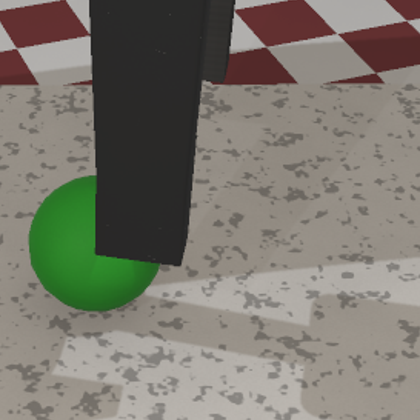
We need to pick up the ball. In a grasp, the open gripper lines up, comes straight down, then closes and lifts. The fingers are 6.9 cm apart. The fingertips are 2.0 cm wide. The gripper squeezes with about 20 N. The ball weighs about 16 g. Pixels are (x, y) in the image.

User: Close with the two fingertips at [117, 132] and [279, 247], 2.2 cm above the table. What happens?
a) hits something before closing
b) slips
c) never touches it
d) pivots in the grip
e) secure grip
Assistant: c
